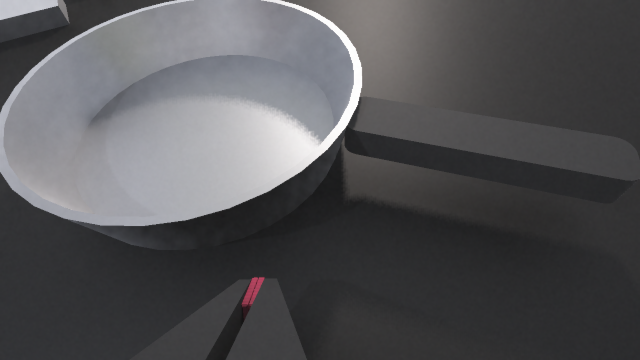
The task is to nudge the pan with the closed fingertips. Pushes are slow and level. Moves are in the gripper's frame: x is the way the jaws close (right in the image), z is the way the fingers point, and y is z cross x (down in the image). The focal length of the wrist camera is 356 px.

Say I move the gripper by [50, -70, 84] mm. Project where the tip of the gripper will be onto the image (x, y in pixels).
[375, 82]

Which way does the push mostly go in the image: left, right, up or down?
up

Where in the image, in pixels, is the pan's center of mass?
[216, 118]

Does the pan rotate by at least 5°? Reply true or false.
true

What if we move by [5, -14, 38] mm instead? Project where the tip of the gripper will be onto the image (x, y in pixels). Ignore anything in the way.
[286, 218]
